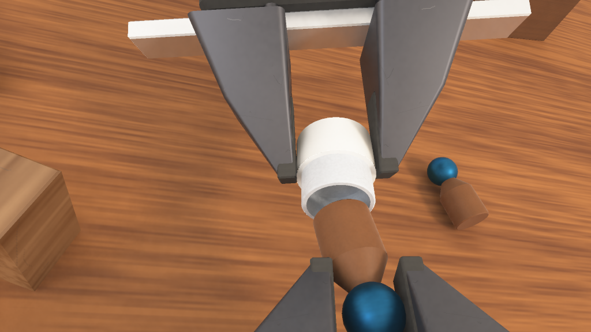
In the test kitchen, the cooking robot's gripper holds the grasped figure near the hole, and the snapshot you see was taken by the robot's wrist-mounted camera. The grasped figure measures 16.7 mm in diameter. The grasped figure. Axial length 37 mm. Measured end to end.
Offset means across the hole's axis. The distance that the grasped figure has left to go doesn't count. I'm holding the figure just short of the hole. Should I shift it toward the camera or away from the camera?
I should shift it toward the camera.

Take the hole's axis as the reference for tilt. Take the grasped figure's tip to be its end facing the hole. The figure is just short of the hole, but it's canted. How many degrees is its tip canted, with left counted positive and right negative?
+11°

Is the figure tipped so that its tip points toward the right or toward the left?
Its tip points toward the left.

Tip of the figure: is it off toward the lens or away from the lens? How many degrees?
Away from the lens, 2°
